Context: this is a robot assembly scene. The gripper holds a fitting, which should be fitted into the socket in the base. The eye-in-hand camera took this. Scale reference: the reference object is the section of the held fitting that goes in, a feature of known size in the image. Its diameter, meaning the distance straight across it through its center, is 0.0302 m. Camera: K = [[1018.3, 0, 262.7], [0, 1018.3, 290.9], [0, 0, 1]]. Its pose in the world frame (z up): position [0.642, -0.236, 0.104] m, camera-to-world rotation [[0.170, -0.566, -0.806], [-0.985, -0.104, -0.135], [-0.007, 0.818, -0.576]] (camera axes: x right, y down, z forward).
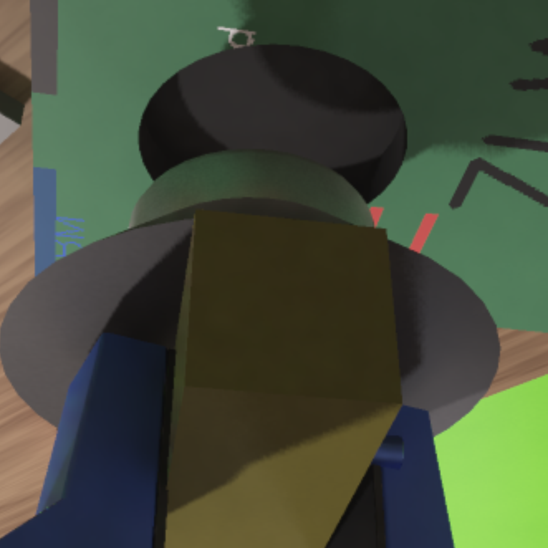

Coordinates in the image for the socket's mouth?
[272, 147]
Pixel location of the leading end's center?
[252, 228]
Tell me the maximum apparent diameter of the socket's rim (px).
269
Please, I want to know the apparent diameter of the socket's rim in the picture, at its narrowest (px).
186
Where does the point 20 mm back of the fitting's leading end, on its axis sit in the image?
[249, 367]
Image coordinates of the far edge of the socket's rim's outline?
[271, 231]
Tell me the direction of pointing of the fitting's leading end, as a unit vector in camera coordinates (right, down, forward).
[0.01, -0.82, 0.58]
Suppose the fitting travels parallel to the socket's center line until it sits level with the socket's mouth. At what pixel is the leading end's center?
[253, 160]
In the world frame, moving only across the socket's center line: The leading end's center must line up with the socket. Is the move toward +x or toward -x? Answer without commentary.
+x
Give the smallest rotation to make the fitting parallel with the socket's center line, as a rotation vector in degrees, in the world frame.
[0, 0, 0]
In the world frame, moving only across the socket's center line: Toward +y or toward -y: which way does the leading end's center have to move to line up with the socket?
-y
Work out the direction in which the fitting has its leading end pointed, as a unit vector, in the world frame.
[0.00, 0.00, -1.00]
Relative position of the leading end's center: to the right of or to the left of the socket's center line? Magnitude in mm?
2 mm left
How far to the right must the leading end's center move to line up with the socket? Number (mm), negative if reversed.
2
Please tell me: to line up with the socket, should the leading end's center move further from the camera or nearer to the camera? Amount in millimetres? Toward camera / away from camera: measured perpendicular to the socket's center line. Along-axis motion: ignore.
2 mm nearer
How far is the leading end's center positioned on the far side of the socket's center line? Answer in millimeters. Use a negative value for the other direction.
2
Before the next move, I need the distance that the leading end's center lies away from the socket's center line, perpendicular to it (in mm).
4
